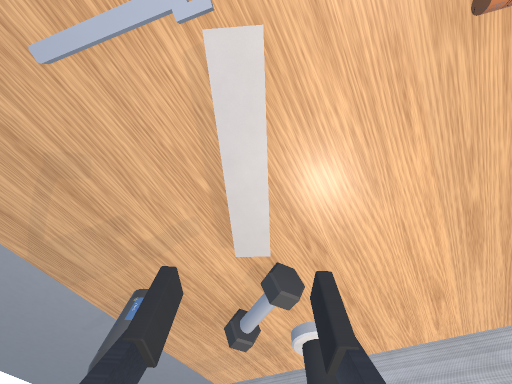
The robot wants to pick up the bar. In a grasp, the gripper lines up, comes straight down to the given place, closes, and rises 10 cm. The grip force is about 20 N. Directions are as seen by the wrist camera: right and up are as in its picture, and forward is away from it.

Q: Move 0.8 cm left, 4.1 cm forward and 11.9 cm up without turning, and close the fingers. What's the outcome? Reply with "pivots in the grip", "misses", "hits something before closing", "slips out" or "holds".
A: misses

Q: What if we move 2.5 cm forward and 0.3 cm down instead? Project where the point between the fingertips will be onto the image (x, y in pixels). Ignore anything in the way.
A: (247, 271)

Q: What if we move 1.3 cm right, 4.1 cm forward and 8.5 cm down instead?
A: (265, 366)
